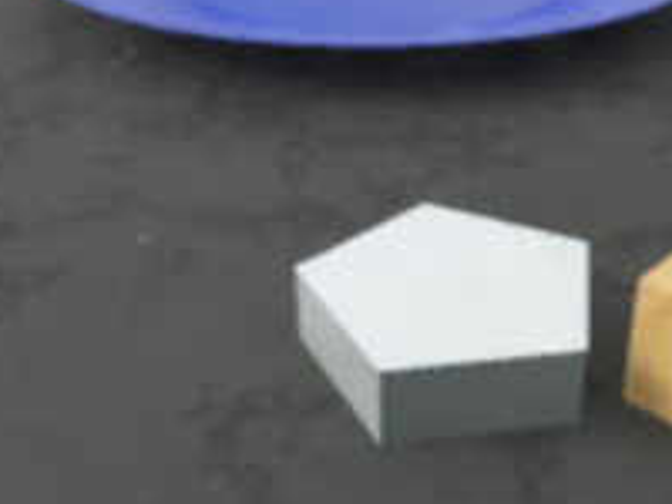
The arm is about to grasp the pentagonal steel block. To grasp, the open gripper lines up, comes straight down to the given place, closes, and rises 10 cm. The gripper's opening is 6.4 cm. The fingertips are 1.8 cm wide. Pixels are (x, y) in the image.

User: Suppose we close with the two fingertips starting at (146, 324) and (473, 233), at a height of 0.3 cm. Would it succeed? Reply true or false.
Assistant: false
